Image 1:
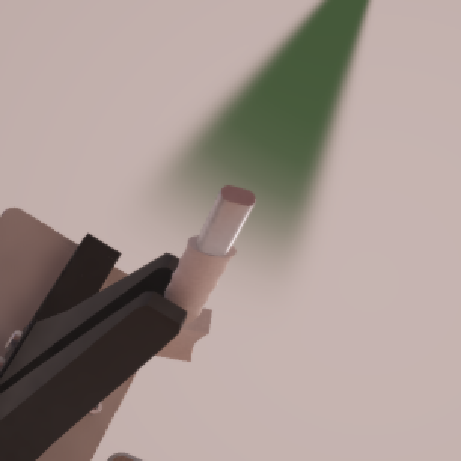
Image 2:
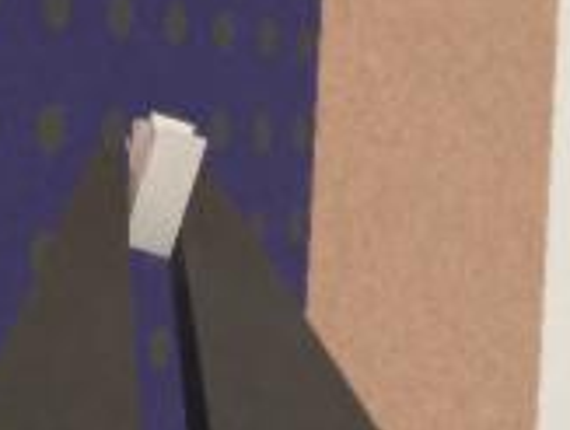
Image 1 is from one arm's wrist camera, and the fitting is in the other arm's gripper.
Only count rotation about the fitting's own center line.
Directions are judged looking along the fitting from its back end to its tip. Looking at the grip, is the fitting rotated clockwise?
yes
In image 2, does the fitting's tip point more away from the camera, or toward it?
away
